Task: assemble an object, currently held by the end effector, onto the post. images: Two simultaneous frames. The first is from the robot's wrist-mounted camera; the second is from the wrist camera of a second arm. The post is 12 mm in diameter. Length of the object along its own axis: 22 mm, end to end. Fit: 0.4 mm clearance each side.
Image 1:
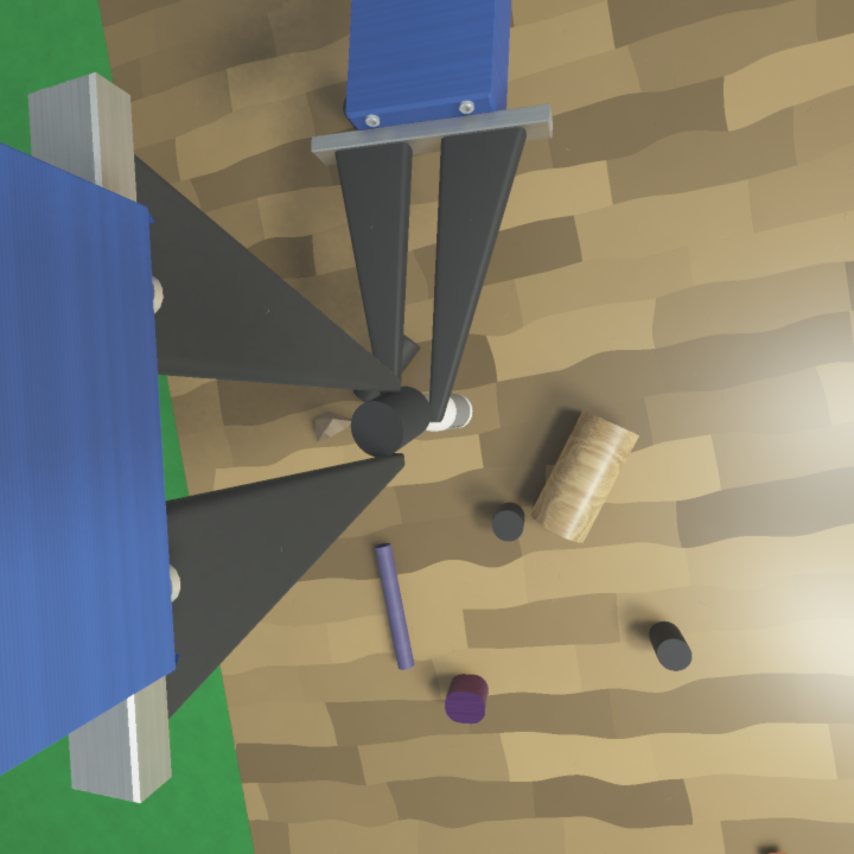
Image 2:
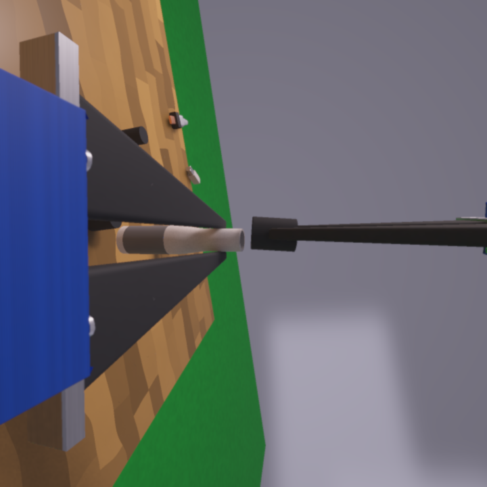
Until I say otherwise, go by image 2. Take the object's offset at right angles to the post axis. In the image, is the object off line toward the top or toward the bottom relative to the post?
Toward the top

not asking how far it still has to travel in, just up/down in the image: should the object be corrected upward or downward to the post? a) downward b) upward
a

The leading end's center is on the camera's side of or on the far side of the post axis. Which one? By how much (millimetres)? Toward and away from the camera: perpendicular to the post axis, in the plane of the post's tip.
camera's side, 0.3 mm

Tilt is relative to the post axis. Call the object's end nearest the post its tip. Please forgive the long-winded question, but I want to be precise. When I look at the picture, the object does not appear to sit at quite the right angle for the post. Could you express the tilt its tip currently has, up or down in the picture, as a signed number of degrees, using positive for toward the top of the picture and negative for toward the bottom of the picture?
+3°

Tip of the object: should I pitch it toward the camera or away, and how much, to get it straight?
Away, 13°

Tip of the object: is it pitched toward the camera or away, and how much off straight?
Toward, 13°
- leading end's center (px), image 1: (407, 411)
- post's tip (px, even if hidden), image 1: (402, 412)
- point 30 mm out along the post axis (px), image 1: (364, 412)
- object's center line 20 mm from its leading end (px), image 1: (380, 427)
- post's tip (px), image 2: (242, 240)
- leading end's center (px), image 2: (251, 232)
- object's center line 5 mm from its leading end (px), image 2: (261, 233)
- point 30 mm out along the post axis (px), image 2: (301, 240)
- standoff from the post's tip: 4.9 mm
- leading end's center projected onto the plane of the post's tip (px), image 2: (242, 232)
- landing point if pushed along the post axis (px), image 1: (412, 411)
